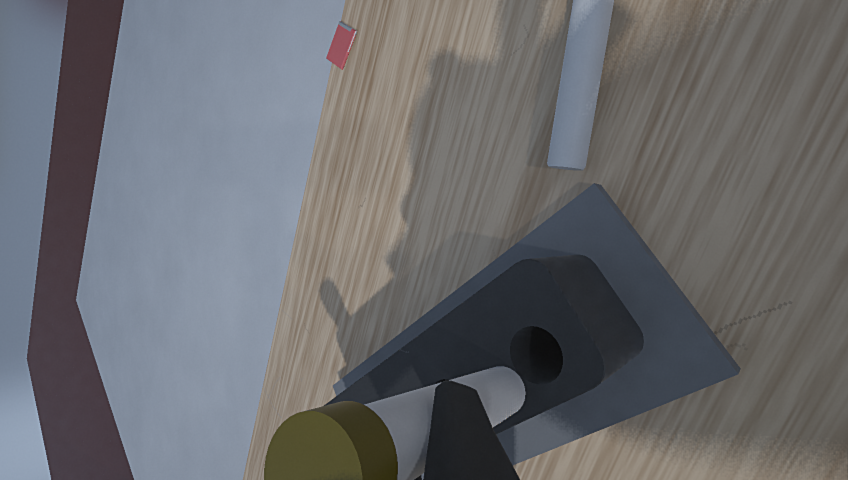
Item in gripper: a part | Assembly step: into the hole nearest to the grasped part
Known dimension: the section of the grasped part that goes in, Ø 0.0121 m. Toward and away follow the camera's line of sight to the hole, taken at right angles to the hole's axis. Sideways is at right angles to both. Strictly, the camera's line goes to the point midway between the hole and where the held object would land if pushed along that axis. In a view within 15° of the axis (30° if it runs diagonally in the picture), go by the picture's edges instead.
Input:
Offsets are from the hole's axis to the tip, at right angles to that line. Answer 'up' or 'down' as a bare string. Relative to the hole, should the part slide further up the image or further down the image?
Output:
up

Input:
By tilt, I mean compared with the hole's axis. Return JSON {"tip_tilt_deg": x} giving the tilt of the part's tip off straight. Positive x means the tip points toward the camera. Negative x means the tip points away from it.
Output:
{"tip_tilt_deg": -16}

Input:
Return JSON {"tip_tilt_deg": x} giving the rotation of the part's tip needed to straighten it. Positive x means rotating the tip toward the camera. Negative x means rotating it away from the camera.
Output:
{"tip_tilt_deg": 16}

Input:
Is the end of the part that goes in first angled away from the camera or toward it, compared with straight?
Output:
away

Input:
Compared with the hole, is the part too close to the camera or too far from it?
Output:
Too far

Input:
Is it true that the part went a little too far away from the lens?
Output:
Yes

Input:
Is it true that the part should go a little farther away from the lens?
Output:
No
